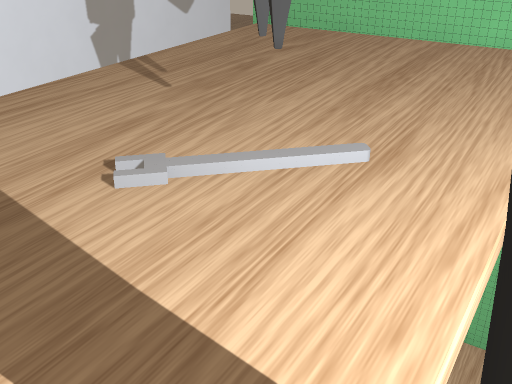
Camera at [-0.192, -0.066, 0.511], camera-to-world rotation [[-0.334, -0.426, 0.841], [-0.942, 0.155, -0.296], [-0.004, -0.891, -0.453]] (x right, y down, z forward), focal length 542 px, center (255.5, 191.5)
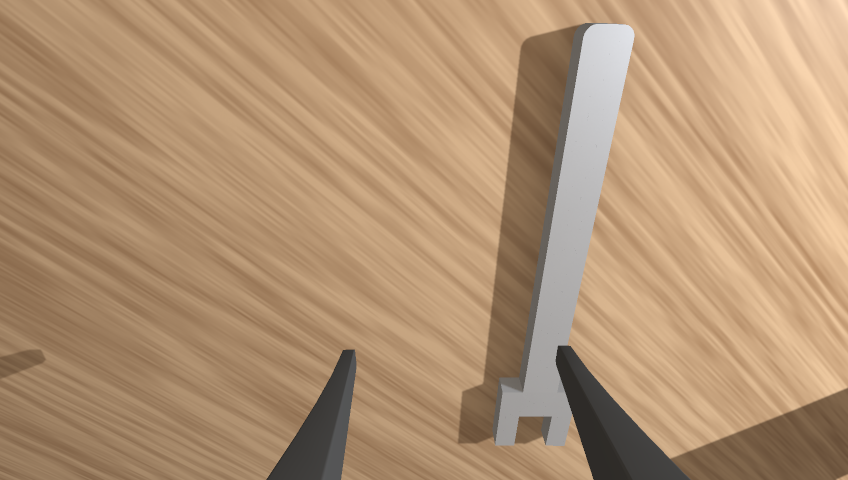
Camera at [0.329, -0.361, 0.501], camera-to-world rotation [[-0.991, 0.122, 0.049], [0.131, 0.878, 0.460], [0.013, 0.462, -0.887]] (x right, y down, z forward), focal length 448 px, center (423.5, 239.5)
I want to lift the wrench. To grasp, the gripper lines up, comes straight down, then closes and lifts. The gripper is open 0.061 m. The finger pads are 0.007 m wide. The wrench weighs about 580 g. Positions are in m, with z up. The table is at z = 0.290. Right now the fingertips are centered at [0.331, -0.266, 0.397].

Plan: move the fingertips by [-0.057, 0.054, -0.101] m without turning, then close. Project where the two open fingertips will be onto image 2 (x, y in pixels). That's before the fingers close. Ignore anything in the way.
[499, 292] and [609, 290]

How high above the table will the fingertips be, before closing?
0.006 m

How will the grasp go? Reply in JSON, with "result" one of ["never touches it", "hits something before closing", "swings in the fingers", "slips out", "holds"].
{"result": "holds"}

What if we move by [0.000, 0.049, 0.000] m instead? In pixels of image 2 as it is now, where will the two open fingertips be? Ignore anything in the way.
[383, 461] and [555, 457]

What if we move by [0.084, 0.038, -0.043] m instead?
[195, 376] and [335, 373]

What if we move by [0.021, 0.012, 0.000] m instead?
[297, 393] and [489, 390]

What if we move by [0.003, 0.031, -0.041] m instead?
[374, 344] and [520, 342]
